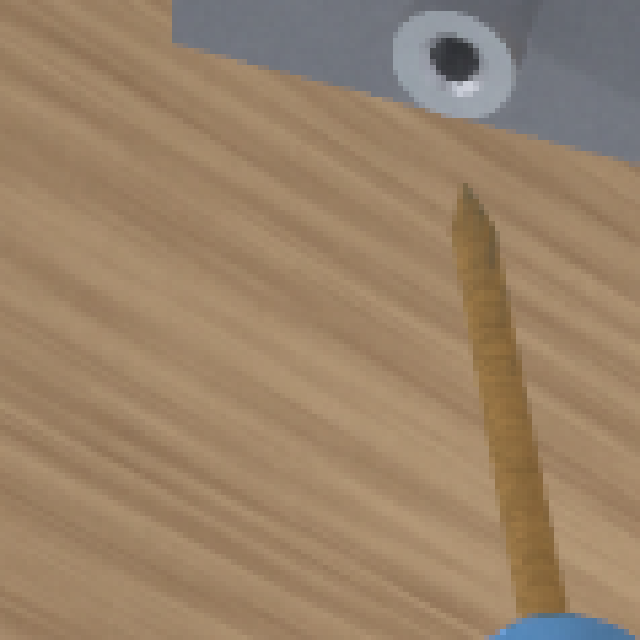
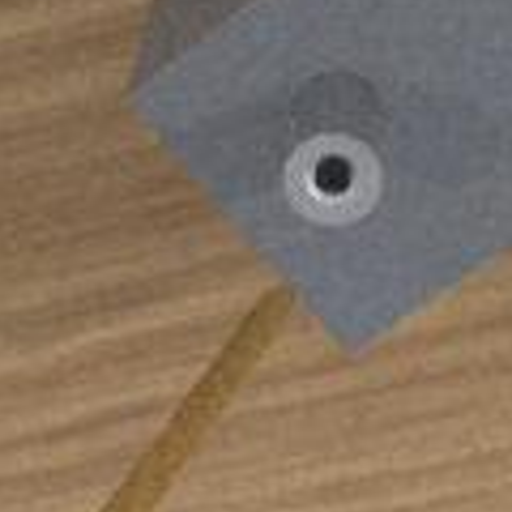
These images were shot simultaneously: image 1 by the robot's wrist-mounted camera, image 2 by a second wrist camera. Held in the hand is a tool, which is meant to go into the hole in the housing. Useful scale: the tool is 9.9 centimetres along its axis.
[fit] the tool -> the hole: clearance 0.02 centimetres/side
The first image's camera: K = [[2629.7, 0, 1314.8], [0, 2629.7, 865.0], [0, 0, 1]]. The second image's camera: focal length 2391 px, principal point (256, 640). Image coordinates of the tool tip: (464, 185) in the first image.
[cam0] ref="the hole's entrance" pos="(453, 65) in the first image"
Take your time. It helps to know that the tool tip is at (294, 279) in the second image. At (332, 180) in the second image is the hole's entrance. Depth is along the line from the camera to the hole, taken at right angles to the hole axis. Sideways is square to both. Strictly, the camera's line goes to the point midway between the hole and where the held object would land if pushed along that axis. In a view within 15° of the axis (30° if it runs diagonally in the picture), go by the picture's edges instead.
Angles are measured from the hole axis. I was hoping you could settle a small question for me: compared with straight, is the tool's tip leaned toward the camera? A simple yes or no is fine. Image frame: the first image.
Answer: Yes
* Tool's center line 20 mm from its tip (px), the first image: (508, 422)
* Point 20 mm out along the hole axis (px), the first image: (389, 232)
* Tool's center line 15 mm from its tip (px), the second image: (217, 386)
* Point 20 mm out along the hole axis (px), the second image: (323, 294)
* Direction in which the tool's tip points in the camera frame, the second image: [0.37, -0.60, 0.70]
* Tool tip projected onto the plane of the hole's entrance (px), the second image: (302, 204)
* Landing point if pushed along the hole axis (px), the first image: (503, 76)
